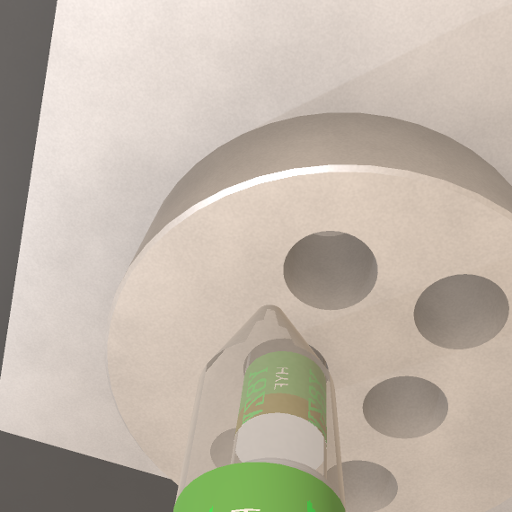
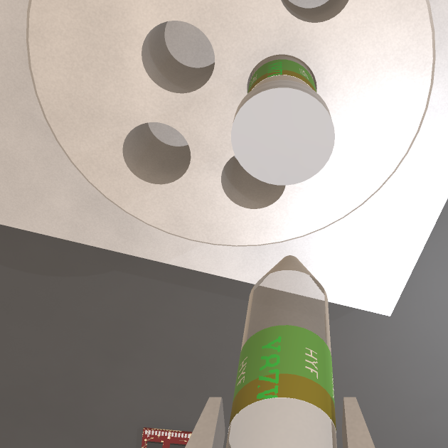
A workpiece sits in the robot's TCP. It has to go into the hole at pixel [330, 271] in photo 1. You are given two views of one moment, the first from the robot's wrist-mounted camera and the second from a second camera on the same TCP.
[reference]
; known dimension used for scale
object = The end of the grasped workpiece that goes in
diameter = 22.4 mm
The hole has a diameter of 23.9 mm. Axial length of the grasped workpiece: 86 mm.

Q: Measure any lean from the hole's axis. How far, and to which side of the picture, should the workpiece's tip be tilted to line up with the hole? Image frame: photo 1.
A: 3° to the right

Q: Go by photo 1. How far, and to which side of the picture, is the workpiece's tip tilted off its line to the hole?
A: 3° to the left

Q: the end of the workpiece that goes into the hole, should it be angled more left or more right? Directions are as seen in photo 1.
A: right

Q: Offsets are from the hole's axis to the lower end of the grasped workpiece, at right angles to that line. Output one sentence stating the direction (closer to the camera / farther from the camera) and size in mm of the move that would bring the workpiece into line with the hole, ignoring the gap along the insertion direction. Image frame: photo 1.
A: Move it 12.5 mm farther from the camera.

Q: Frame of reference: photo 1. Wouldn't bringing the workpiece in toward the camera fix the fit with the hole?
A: No

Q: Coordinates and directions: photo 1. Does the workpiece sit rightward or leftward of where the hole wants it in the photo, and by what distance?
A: Leftward, 12.7 mm
